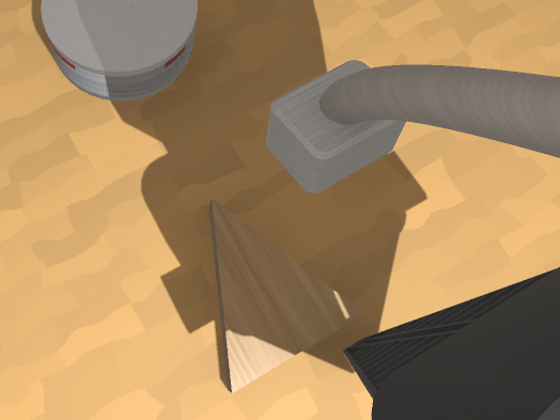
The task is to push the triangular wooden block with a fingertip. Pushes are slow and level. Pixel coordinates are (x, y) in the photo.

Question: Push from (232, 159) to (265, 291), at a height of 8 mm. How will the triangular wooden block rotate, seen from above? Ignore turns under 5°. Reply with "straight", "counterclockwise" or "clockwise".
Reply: counterclockwise
